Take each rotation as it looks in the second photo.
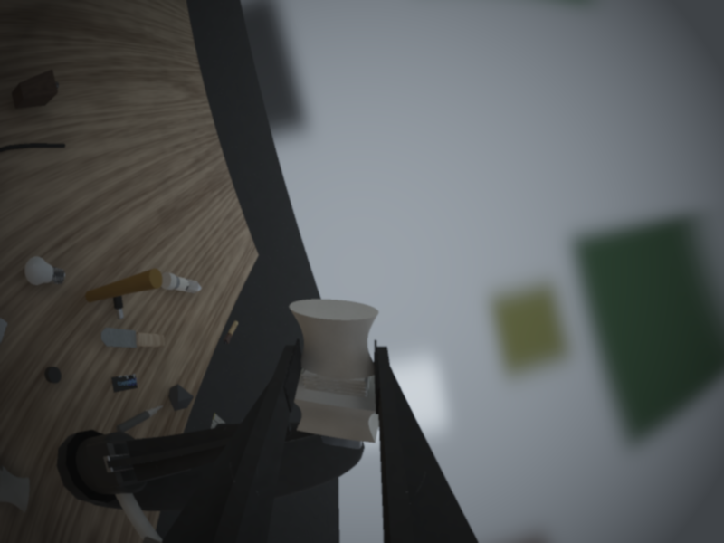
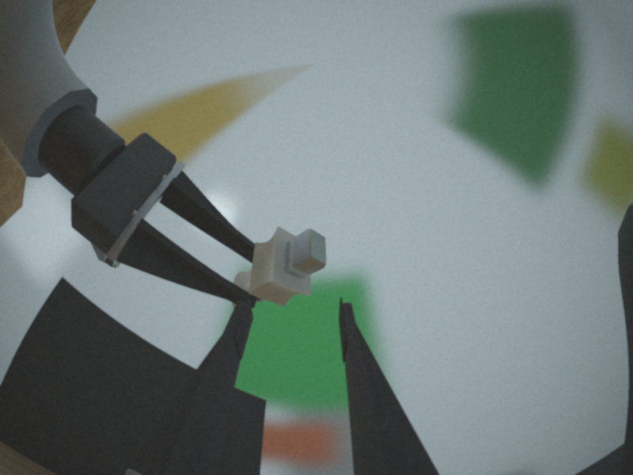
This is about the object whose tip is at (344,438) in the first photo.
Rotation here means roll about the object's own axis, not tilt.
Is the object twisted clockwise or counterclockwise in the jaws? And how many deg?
counterclockwise, 10°
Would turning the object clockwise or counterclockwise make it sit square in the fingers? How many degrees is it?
clockwise, 10°
